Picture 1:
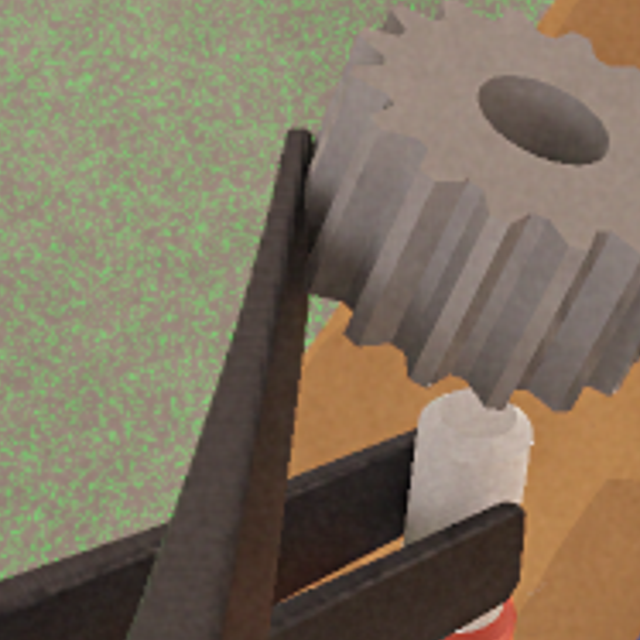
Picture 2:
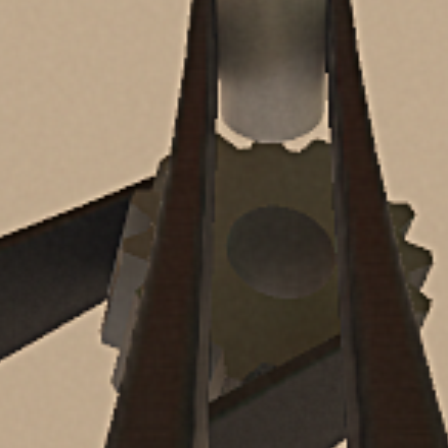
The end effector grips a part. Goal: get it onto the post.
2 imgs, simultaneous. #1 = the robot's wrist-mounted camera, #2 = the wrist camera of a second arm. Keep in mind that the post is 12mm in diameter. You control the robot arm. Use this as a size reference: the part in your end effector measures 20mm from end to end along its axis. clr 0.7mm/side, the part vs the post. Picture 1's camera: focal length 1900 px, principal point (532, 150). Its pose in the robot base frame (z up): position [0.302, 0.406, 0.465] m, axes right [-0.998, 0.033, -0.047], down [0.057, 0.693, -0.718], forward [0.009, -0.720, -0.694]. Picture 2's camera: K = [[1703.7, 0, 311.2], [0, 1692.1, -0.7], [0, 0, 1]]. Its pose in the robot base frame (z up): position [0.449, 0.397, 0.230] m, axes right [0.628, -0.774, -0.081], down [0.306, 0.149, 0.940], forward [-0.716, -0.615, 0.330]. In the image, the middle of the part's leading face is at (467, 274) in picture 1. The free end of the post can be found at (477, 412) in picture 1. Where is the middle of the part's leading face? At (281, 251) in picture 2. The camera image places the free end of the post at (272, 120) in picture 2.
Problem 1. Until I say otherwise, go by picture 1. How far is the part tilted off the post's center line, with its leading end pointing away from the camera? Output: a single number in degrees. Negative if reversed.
3

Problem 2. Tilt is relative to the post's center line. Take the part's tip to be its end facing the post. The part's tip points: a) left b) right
a

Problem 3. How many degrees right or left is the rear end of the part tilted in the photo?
15° right.

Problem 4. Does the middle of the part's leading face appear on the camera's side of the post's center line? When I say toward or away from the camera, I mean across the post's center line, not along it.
Yes

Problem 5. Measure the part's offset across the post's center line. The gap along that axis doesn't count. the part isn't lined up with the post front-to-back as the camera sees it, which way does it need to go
back, away from the camera

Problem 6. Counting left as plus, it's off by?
3.1 mm

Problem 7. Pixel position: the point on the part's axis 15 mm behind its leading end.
(525, 157)

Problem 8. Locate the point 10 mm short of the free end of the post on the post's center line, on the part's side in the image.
(489, 334)

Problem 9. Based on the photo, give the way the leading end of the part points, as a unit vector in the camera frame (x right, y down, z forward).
[-0.38, 0.77, 0.51]

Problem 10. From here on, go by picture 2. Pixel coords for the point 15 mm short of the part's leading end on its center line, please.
(256, 319)

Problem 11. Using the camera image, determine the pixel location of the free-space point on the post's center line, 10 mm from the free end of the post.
(273, 184)

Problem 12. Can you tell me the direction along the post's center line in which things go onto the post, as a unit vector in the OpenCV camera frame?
[0.01, -0.80, -0.60]

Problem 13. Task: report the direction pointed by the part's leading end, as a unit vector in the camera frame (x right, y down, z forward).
[0.22, -0.68, -0.70]

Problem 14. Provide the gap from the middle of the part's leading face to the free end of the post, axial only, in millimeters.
17.9 mm

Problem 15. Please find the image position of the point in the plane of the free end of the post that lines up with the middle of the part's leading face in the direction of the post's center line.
(280, 139)

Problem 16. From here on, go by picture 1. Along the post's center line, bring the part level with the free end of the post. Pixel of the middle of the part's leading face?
(447, 418)
